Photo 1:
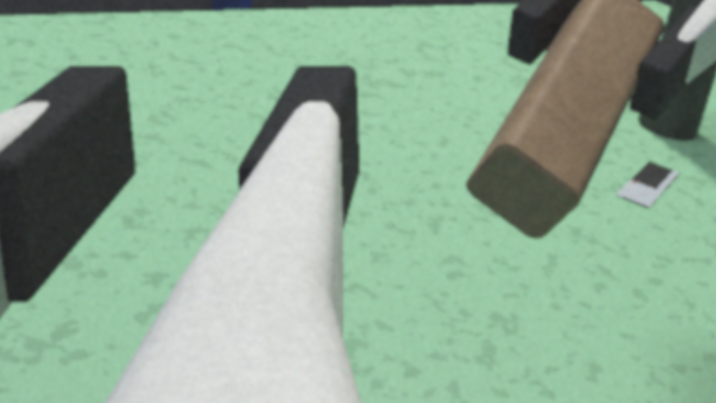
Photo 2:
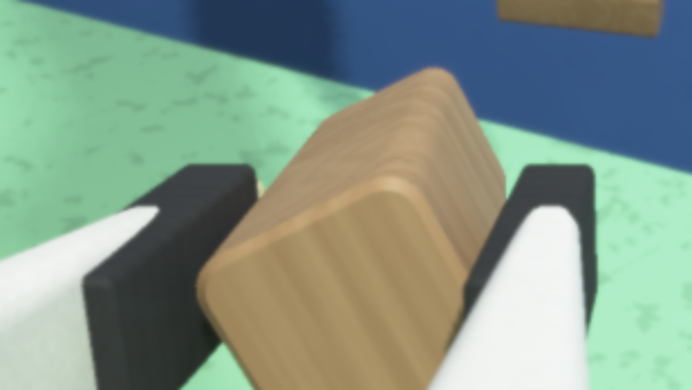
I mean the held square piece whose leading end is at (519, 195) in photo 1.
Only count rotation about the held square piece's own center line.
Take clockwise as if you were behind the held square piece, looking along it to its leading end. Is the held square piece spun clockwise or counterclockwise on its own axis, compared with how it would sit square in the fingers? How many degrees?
25.3° counterclockwise
